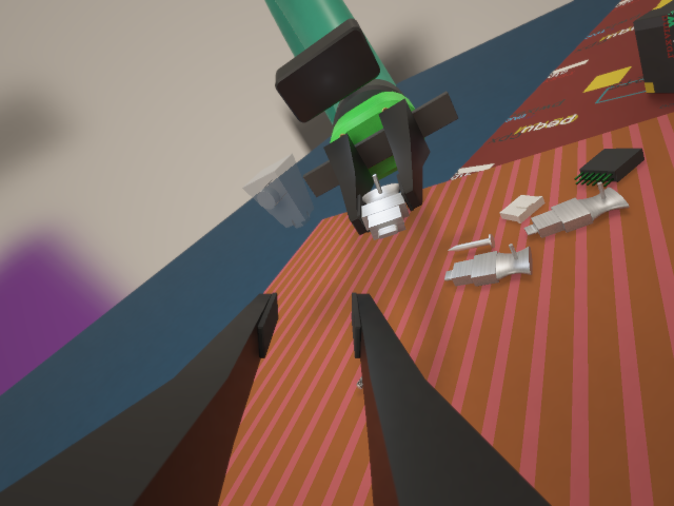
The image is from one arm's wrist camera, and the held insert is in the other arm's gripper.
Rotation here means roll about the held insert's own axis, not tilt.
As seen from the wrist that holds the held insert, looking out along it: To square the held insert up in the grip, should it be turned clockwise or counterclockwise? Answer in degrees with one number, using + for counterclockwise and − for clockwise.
-9
